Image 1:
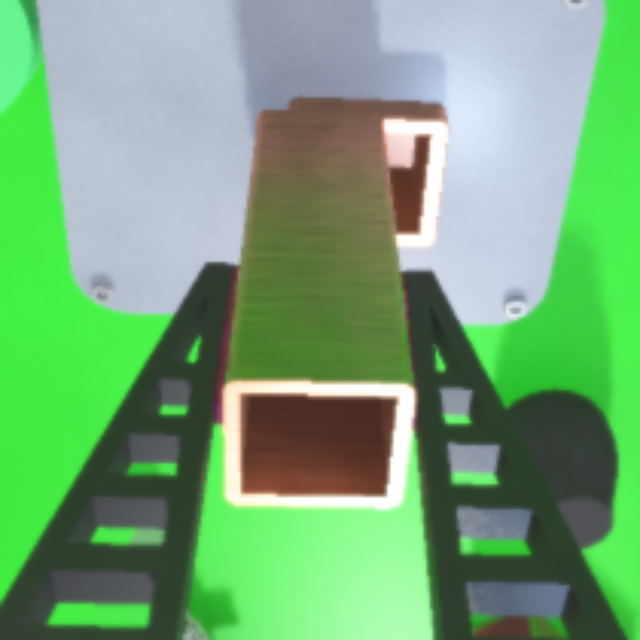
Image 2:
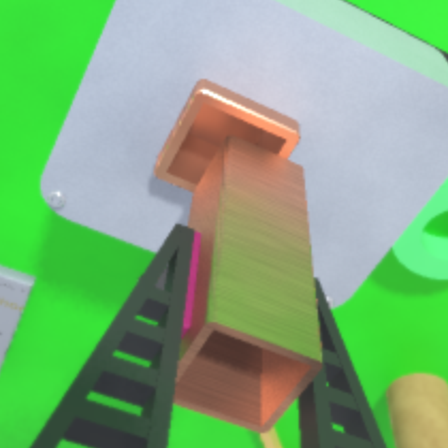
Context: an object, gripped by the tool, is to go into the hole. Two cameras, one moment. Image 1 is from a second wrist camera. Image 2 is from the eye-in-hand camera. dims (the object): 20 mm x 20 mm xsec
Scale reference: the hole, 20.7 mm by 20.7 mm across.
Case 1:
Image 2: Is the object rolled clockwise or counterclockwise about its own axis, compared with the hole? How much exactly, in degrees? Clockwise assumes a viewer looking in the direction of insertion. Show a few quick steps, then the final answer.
Across its leading end, its midline runs from (208, 165) to (285, 198)
Matched to the hole, that would run from (208, 165) to (285, 198)
So it's rolled about 0°
Final answer: 0°
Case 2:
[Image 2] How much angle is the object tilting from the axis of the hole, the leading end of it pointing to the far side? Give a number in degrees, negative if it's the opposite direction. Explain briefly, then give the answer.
If it were straight, the object would be seen about 36° from end-on
It's seen about 35° from end-on
Its rear end leans 36 - 35 = 1° to the near side, so its leading end points to the far side
Final answer: 1
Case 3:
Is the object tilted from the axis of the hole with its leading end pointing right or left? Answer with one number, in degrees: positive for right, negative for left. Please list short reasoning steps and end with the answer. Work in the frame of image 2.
Leading end at (247, 182)
50 mm back along its center line: (239, 363)
If it were straight, that would be at (243, 364)
The difference has a component of 3.9 px left
At about 6.18 px/mm, that's 3.9 / 6.18 = 0.6 mm
Its rear end leans asin(0.6 / 50) = 1° that way, so its leading end points right
Final answer: 1
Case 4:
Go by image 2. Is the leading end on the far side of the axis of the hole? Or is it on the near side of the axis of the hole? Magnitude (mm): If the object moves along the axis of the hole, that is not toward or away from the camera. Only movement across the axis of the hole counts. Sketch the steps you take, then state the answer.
Image 2: leading end at (247, 182), hole at (225, 156)
Image 1: leading end at (318, 163), hole at (363, 184)
Let g be the gap along the axis, d the offset away from image 2's camera, and s the offset to the right in image 2
s ≈ 5.3 mm
In image 2 it looks 5.7 mm out along the axis: 0.55 g + 0.83 d - 0.03 s = 5.7
In image 1 it looks -3.7 mm out along the axis: 0.6 g - 0.76 d + 0.25 s = -3.7
Solving: g = 0.3 mm, d = 6.9 mm
Final answer: Far side, 6.9 mm
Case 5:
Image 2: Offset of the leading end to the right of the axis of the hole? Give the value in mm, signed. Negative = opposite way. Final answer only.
5.3
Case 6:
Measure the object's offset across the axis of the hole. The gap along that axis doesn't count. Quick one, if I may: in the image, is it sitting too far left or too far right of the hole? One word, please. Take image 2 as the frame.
right
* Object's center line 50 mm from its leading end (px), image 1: (316, 421)
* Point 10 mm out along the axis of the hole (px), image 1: (365, 223)
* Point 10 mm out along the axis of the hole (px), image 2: (223, 182)
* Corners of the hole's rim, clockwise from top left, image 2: (203, 102), (287, 139), (245, 205), (166, 172)
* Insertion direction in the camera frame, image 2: [0.00, -0.48, 0.88]
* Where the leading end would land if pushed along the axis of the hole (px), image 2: (247, 181)
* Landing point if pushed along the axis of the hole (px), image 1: (318, 162)
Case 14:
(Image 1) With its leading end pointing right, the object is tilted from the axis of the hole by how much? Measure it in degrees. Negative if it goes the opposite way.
-1
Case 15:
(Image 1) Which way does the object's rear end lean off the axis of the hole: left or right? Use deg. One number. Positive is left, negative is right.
-1
